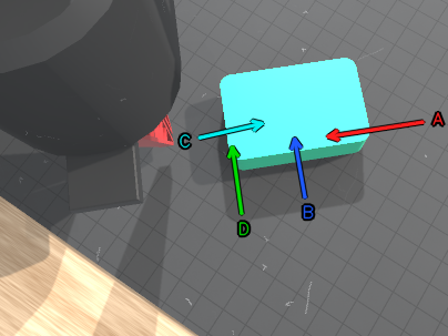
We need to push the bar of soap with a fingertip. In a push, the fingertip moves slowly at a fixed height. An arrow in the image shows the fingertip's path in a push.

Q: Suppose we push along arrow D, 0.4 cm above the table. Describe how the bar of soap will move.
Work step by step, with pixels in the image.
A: The push goes from (241, 213) to (232, 147).
In the image, it goes mostly up.
The center of mass is at (293, 114). Projected to the push's height, it's at (293, 119).
The push's line passes left of the center of mass.
Pushing up, left of the center of mass, turns it clockwise.
Answer: It slides, and turns clockwise by about 20° (seen from above).
